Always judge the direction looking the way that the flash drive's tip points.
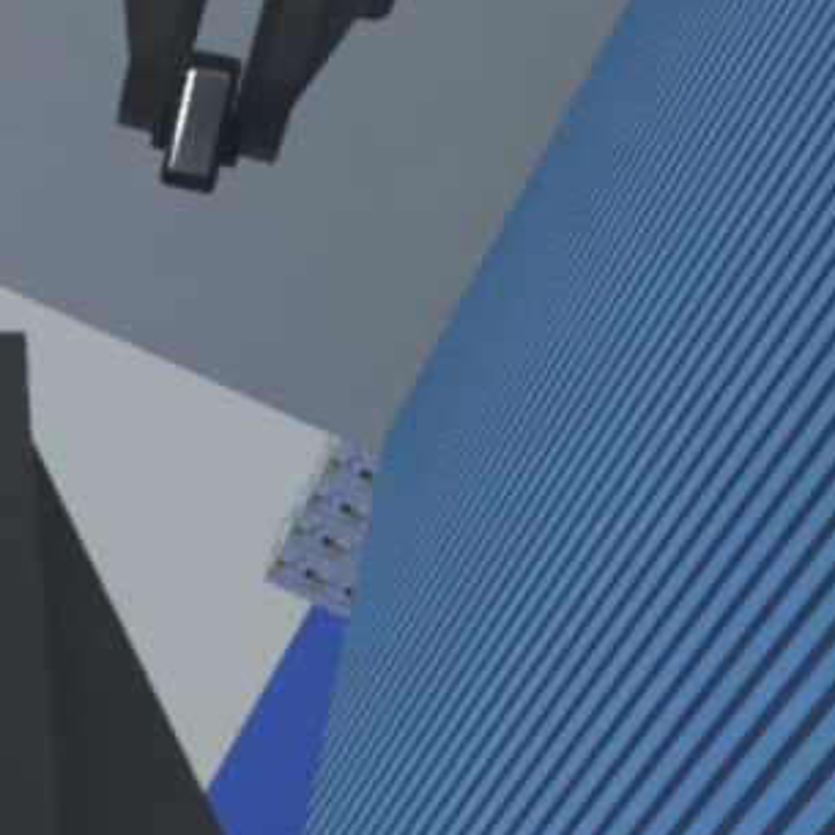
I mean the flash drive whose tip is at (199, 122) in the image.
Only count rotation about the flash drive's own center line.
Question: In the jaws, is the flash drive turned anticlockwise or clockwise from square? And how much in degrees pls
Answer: clockwise, 3°
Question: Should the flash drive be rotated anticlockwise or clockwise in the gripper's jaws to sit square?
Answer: anticlockwise
